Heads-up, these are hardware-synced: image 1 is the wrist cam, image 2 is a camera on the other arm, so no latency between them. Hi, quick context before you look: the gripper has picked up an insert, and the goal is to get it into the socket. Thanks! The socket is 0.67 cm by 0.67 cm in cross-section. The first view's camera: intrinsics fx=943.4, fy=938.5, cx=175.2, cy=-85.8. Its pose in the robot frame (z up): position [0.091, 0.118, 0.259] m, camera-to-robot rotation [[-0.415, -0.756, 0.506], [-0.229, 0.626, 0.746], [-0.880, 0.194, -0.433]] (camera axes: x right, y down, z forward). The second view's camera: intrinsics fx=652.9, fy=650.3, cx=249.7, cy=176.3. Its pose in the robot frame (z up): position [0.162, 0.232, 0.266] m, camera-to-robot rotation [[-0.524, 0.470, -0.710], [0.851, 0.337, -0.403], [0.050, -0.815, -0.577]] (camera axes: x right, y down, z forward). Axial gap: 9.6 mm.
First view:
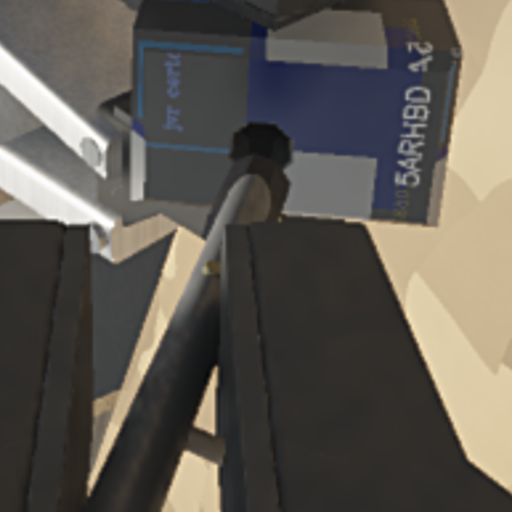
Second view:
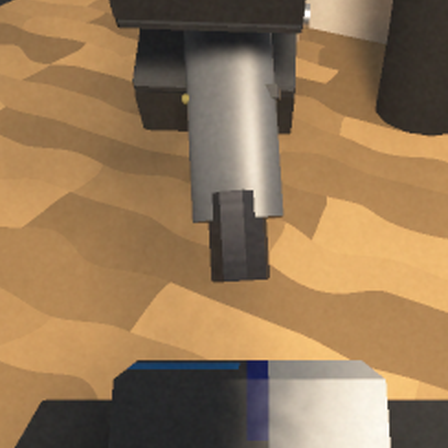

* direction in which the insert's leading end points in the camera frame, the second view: [0.06, 0.99, -0.15]
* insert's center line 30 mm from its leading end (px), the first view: [169, 397]
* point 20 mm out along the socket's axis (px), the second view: [263, 193]
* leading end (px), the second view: [241, 280]
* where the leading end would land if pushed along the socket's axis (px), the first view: [262, 129]

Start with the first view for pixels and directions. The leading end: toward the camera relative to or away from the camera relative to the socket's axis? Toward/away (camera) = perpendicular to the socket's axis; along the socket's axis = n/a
toward
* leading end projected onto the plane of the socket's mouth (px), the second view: [240, 369]
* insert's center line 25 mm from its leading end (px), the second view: [229, 67]

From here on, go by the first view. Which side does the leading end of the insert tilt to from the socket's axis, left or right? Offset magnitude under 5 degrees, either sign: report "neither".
right
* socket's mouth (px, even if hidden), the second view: [265, 369]
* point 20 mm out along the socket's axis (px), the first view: [255, 273]

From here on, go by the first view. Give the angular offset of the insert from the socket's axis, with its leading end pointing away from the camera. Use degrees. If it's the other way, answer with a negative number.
4

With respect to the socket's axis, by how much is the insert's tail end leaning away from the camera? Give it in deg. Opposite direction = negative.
-4
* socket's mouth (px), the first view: [261, 149]
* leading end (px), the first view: [259, 181]

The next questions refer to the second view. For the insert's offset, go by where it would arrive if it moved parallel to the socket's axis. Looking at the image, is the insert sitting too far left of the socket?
Yes

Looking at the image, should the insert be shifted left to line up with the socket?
No
